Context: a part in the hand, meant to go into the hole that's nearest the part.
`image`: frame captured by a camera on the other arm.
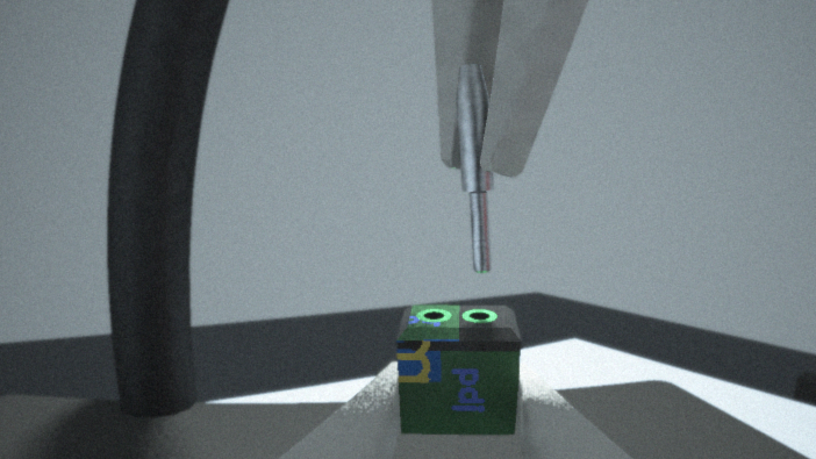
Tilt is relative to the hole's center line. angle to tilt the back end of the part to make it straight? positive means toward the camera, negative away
+4°
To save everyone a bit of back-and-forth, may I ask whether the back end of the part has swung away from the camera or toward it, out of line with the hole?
Away
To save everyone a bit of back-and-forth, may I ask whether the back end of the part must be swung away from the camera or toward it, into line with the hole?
Toward
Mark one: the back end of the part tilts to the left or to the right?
left
